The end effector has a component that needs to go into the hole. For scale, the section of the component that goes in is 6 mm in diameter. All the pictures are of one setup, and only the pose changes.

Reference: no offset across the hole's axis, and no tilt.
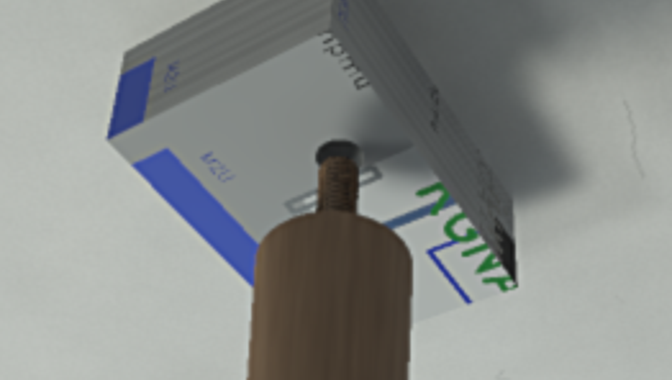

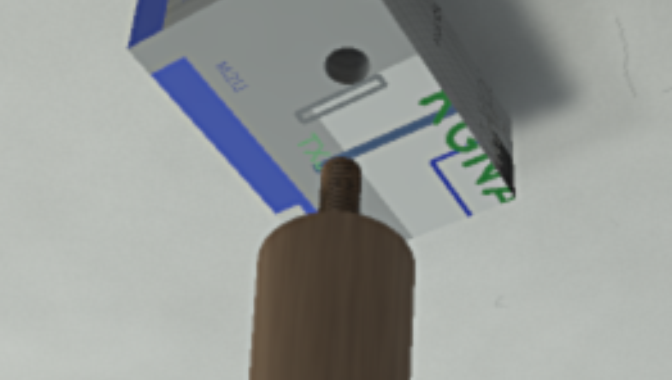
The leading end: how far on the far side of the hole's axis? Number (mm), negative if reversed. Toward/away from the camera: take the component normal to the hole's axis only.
0.4
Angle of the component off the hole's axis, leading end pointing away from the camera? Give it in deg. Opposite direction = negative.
0
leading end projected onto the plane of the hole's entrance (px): [347, 68]
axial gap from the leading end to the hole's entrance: 22.2 mm

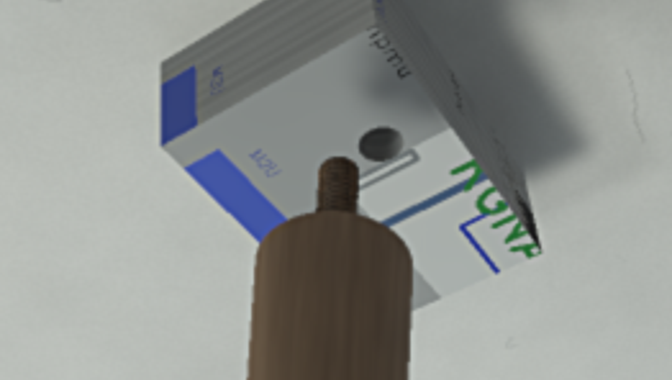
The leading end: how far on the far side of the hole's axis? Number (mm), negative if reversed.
-8.1
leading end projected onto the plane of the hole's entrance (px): [332, 110]
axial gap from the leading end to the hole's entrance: 12.7 mm
